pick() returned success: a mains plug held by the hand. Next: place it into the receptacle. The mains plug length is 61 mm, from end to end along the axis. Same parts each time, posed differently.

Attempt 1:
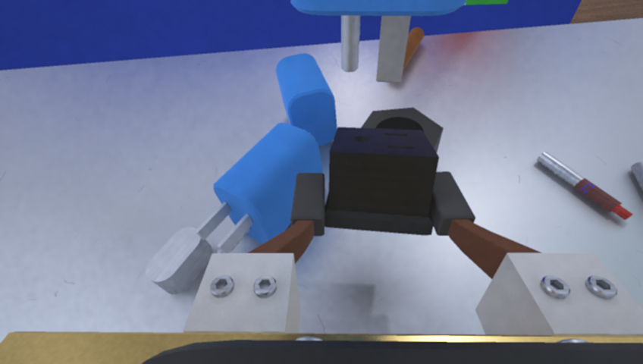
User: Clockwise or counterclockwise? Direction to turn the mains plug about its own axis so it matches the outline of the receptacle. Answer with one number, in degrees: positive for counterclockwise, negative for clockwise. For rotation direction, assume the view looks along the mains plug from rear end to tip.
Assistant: 4

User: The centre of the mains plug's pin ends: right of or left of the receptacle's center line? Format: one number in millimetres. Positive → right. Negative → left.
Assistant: -5

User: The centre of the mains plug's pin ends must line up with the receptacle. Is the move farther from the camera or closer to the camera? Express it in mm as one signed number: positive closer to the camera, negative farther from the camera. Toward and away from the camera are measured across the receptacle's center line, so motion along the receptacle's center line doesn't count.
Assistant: 1

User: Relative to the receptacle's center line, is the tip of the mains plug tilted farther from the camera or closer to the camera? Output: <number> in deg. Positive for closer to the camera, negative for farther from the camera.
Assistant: -19

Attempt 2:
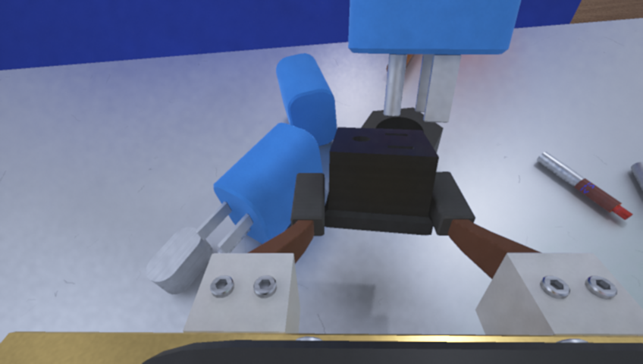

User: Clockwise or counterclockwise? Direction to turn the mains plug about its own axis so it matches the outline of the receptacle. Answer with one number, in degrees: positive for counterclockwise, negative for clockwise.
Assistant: -2

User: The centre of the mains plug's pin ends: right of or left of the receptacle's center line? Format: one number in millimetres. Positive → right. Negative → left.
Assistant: 8

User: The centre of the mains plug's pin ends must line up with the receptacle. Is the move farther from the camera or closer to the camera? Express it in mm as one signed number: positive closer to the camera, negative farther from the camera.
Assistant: 3

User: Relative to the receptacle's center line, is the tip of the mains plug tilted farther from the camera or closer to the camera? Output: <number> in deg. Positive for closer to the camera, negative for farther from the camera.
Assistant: 0

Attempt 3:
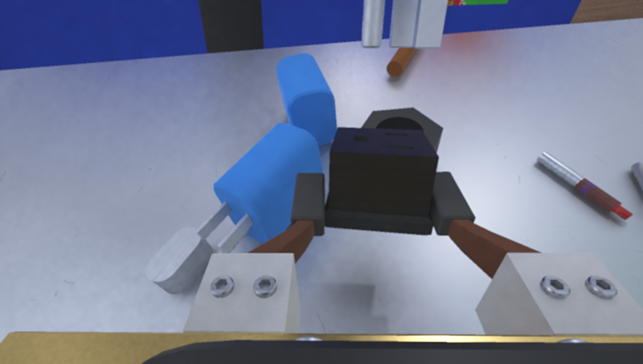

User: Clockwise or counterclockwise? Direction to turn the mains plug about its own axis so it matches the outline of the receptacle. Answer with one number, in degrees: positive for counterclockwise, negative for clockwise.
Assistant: -21

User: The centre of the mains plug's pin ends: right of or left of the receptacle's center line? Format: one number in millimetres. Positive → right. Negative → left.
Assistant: 1

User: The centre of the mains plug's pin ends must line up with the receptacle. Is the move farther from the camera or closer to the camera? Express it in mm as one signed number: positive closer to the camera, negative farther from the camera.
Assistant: -5

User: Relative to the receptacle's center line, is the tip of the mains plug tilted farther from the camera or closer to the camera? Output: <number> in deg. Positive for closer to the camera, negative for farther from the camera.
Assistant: 0

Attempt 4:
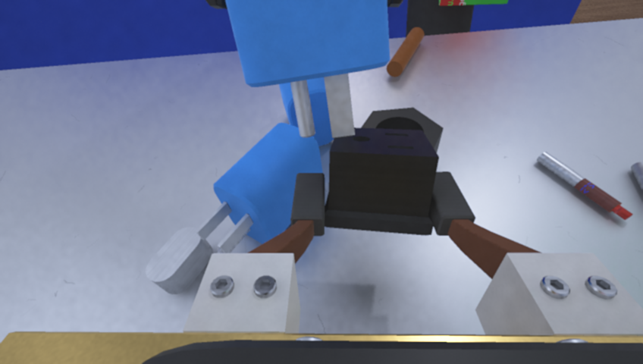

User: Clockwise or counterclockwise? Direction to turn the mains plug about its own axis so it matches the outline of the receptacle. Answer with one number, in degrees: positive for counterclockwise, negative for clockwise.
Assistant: -4

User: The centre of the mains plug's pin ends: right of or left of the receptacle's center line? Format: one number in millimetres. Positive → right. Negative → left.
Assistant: -16

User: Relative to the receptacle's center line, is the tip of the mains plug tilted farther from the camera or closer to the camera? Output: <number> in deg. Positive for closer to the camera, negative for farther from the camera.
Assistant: 0

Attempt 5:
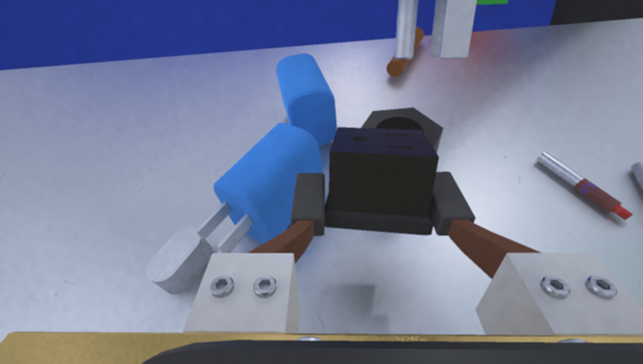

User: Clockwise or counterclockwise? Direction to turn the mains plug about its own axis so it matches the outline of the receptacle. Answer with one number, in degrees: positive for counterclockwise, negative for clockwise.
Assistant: 1

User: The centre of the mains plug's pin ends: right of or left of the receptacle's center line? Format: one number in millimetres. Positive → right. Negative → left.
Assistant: 10
